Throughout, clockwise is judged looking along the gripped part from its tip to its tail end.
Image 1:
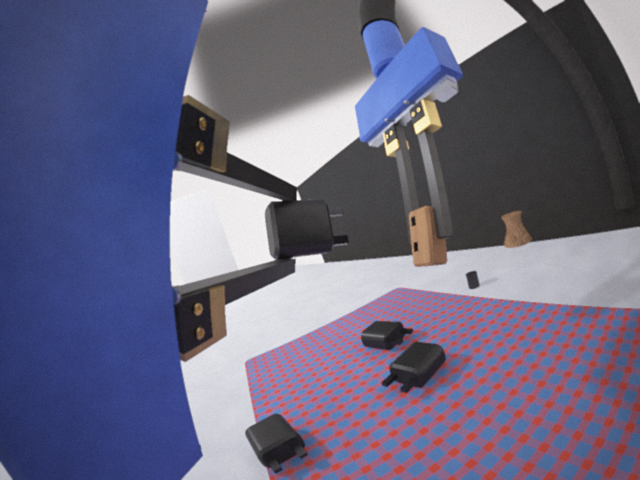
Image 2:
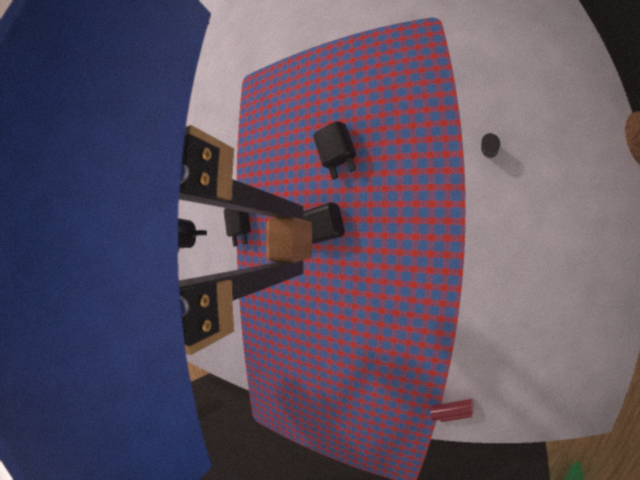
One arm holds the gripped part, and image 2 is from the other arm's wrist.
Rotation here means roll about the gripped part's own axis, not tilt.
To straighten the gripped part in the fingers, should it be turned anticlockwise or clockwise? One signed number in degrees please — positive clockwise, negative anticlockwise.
-15
